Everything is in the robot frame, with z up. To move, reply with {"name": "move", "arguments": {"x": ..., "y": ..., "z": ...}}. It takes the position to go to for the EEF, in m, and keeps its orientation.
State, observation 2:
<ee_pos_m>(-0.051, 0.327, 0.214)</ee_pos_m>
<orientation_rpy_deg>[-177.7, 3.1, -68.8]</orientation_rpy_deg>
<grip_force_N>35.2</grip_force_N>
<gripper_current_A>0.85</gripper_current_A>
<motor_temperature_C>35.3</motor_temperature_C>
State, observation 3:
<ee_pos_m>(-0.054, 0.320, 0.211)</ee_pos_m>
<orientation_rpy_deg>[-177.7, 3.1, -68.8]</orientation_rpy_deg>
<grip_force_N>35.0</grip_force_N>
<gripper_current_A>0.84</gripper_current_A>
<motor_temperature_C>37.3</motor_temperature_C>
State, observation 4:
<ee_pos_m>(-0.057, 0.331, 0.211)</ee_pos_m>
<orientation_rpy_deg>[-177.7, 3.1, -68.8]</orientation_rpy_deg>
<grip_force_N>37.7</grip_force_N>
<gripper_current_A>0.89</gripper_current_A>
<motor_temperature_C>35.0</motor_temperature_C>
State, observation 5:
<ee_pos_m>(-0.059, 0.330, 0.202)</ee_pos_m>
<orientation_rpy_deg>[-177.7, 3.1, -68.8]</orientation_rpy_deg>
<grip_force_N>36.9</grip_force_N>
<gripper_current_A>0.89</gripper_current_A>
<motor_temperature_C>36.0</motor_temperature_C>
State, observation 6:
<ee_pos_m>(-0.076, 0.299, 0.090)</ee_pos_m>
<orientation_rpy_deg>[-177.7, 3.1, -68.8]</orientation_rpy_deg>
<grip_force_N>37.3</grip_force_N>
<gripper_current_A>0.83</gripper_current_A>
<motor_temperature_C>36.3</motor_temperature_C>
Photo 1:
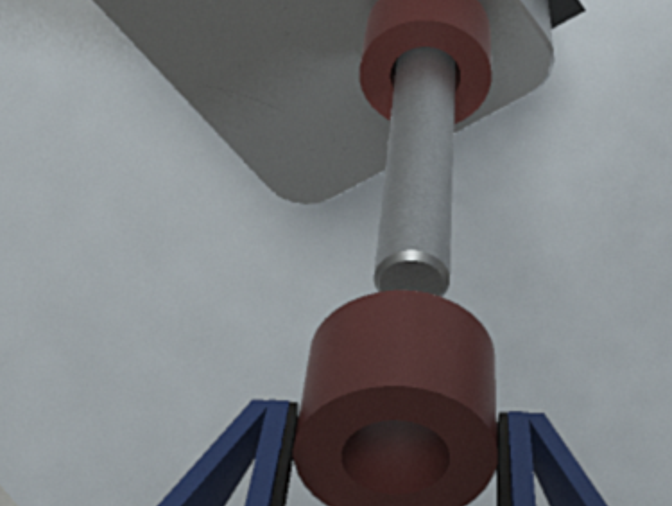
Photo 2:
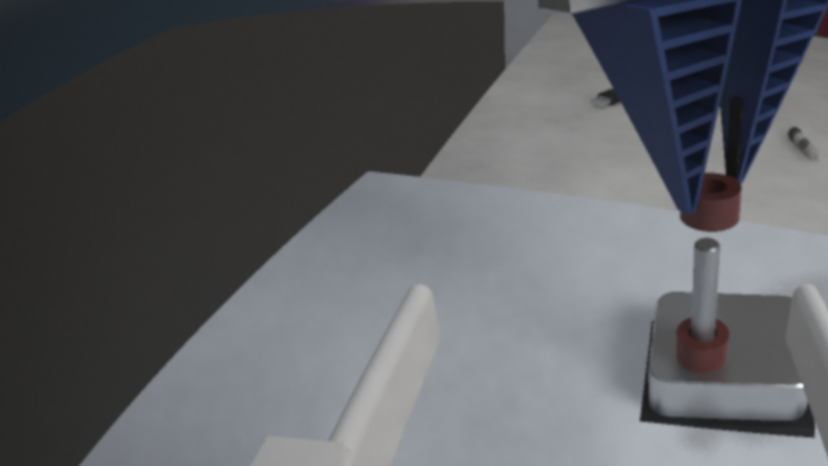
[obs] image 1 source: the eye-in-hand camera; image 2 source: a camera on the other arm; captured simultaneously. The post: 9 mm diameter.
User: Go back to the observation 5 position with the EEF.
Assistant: {"name": "move", "arguments": {"x": -0.059, "y": 0.330, "z": 0.202}}
